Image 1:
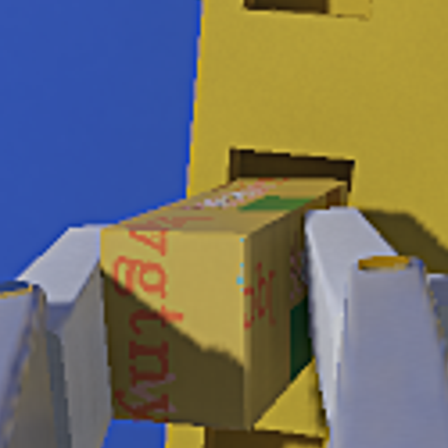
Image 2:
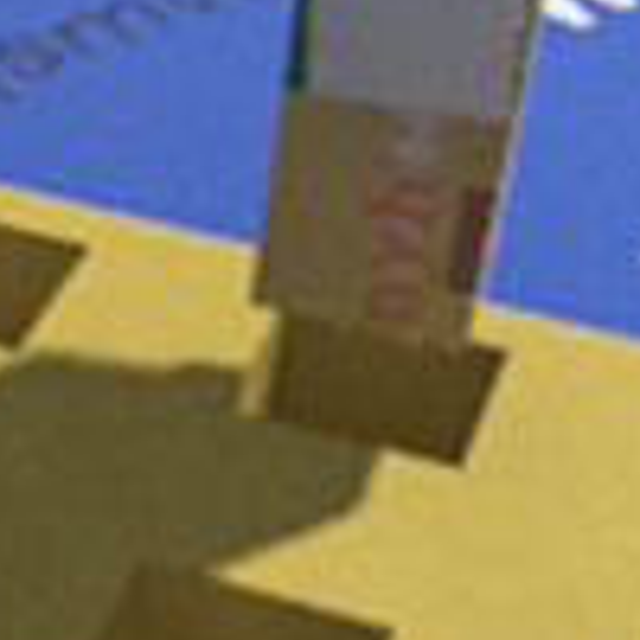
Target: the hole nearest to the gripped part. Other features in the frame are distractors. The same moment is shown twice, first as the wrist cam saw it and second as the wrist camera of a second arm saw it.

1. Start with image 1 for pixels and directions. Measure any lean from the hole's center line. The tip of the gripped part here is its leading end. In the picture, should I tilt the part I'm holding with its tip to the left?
Yes
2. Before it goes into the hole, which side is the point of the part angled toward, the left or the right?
It's angled toward the right.
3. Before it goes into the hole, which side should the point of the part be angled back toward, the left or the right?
It should be angled back toward the left.
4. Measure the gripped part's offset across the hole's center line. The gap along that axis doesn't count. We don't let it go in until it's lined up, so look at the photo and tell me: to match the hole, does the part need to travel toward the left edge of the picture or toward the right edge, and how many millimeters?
Toward the left edge, 2 mm
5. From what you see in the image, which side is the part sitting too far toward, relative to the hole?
The right
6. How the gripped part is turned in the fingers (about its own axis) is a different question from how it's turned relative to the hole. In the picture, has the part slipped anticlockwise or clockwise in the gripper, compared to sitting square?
clockwise
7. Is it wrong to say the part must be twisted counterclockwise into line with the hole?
Yes
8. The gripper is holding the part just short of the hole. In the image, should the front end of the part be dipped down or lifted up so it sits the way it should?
up
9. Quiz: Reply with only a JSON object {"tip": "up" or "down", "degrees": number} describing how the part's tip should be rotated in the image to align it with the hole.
{"tip": "up", "degrees": 3}
